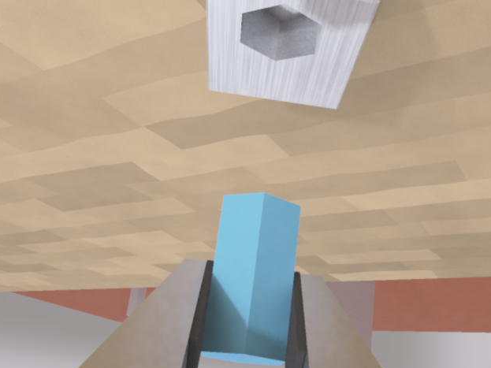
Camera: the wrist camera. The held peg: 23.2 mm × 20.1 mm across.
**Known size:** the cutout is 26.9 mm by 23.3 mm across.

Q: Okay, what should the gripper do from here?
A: It's lined up and straight, so push it straight in.
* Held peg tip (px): (260, 208)
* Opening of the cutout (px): (279, 34)
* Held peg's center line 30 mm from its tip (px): (246, 319)
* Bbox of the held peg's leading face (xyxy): [223, 192, 300, 221]
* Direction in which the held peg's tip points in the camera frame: [0.11, -0.95, 0.30]
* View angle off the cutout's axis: 53 deg
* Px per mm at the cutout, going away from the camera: 2.2
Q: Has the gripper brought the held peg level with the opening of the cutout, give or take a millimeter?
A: No
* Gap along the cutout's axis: 55.5 mm
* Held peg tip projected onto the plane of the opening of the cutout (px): (282, 34)
